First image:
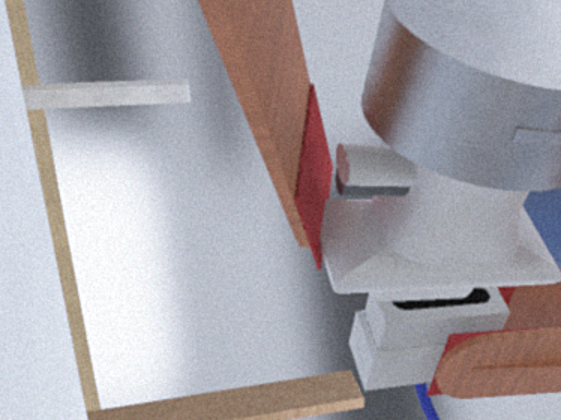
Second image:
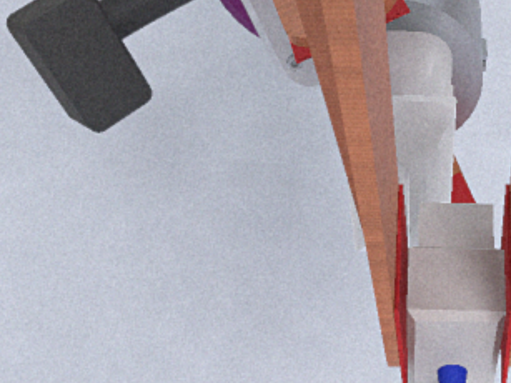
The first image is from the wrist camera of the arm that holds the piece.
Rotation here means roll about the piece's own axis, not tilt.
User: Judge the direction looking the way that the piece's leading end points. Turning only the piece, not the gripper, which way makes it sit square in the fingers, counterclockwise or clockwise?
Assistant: clockwise
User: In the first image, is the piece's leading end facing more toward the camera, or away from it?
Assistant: away
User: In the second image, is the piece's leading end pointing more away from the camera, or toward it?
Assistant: toward
